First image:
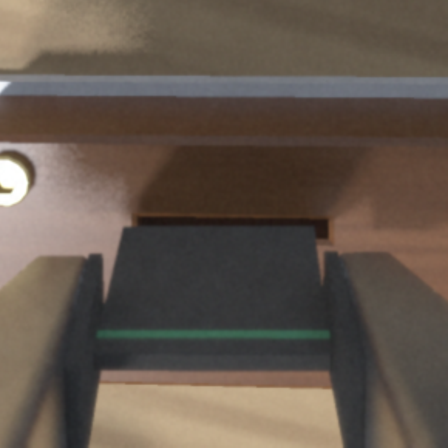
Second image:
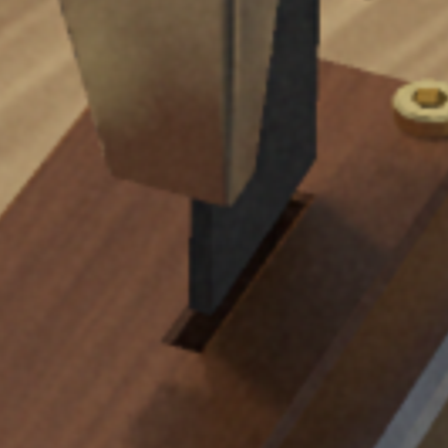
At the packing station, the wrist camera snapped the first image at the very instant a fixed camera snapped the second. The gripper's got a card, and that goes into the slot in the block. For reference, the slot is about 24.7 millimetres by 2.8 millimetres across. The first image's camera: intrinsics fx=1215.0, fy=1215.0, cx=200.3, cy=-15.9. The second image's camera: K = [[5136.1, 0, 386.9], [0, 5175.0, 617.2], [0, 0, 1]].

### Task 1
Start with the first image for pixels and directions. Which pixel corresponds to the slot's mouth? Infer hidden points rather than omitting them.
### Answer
[232, 229]

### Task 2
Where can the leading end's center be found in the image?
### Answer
[218, 233]

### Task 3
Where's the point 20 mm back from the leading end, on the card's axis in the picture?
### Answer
[214, 307]

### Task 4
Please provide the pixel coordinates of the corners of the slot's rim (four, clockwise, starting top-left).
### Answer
[136, 217], [329, 220], [329, 241], [136, 238]

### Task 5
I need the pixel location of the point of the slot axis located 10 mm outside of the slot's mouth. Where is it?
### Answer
[228, 262]

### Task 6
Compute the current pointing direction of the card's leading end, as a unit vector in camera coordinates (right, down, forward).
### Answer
[0.03, -0.21, 0.98]

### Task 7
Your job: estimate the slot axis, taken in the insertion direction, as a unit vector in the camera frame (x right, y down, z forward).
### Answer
[0.07, -0.20, 0.98]

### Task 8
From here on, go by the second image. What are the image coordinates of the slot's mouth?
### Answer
[239, 267]

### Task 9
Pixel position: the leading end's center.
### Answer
[253, 235]

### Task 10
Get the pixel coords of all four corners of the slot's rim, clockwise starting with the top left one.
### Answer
[277, 189], [307, 197], [199, 349], [169, 340]

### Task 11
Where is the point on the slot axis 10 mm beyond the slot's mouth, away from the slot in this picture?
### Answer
[243, 172]

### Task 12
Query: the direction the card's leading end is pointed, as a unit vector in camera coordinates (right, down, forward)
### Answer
[-0.03, 0.75, 0.66]

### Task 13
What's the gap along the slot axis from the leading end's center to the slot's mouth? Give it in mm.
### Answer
2.5 mm

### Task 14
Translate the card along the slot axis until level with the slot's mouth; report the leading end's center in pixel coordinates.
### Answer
[252, 259]

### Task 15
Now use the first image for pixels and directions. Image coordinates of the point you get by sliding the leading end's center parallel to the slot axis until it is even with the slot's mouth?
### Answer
[219, 225]

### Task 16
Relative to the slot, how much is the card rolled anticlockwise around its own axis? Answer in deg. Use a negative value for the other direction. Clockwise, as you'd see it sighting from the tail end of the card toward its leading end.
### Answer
0

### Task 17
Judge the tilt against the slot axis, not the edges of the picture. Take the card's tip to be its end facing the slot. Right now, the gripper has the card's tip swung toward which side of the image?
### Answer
Left

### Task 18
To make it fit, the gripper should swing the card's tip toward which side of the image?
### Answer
Right

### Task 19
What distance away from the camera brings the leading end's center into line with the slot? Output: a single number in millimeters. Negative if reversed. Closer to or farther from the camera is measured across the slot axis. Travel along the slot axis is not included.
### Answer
0.3

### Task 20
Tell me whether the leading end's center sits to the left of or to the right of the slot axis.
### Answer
left

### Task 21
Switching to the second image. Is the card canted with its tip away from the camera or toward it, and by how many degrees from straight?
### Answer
Tip away from the camera, 2°

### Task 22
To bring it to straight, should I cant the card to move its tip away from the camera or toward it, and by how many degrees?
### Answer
Tip toward the camera, 2°
